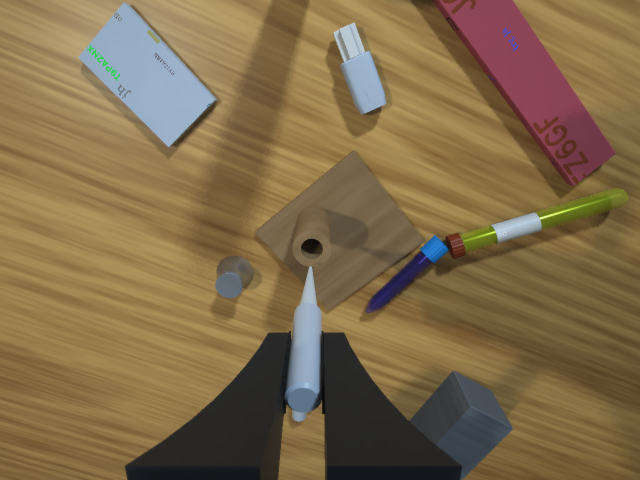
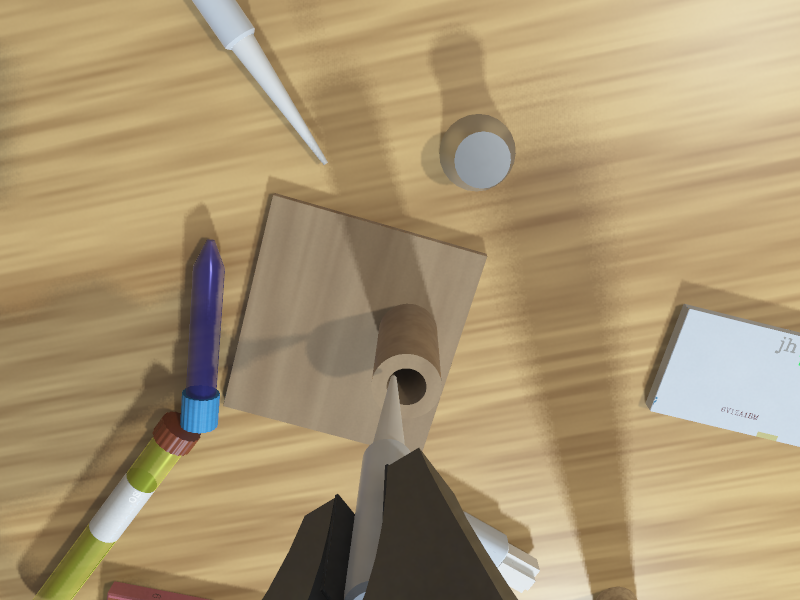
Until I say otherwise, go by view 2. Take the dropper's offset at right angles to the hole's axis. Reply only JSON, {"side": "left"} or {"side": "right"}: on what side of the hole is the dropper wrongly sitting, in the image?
{"side": "left"}
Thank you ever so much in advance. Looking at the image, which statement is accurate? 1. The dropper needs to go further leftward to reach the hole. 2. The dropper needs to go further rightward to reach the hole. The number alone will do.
2
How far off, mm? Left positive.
3.6 mm
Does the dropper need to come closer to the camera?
No.
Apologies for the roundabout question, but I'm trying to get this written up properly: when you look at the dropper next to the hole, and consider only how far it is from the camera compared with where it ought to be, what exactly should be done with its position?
Move it farther from the camera
